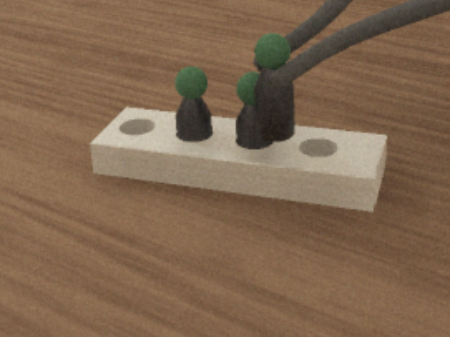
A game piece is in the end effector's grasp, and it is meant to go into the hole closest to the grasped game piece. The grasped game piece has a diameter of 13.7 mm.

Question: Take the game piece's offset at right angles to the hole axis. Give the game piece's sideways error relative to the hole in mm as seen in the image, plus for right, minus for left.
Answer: -15 mm
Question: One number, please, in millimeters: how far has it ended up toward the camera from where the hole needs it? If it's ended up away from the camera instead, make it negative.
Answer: +6 mm
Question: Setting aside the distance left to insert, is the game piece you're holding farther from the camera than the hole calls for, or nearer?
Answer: Nearer
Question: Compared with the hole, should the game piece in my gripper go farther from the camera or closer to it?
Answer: It should go farther from the camera.
